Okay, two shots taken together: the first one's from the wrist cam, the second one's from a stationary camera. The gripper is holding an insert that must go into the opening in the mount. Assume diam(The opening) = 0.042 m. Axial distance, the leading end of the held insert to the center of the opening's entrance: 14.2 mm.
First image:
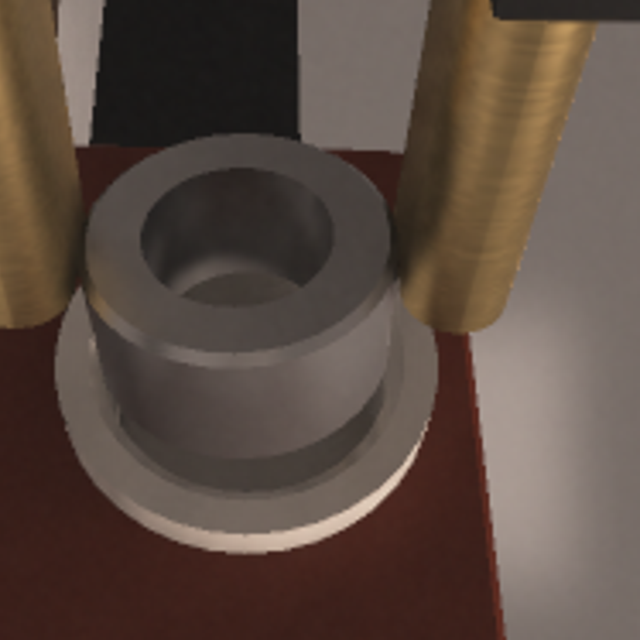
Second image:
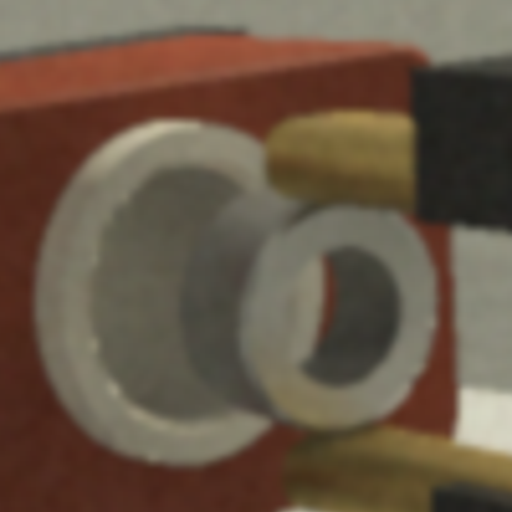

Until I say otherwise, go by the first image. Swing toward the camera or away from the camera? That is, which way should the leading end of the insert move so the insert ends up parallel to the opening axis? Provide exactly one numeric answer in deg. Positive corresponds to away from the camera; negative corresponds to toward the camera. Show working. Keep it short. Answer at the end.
If it were straight, the insert would be seen about 31° from end-on
It's seen about 39° from end-on
Its tail end leans 39 - 31 = 8° away from the camera, so its leading end points toward the camera
Final answer: 8
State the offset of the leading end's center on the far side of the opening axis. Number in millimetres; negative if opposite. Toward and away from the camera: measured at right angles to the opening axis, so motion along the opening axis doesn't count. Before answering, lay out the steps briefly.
The first image: leading end at (243, 335), opening at (247, 352)
The second image: leading end at (278, 300), opening at (196, 295)
Let g be the gap along the axis, d the offset away from the first image's camera, and s the offset to the right in the first image
s ≈ -0.5 mm
In the first image it looks 2.2 mm out along the axis: 0.5 g + 0.86 d = 2.2
In the second image it looks 13.4 mm out along the axis: 0.64 g - 0.75 d - 0.18 s = 13.4
Solving: g = 14.2 mm, d = -5.7 mm
Final answer: -5.7
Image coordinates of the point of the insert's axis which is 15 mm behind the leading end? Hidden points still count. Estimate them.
(238, 257)
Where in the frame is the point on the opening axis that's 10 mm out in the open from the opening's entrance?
(247, 316)
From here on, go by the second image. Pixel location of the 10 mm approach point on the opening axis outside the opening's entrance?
(235, 300)
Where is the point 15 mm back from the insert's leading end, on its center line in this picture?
(329, 313)
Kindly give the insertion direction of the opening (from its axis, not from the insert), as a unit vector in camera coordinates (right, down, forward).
[-0.64, -0.19, 0.75]
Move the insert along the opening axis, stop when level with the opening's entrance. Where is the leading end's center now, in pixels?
(222, 293)
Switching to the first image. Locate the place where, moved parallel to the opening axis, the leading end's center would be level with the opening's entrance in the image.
(243, 386)
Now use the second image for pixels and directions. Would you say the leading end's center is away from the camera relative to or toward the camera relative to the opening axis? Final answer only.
away
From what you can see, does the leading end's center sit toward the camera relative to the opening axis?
no
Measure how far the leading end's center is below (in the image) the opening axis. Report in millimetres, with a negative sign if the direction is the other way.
-0.8
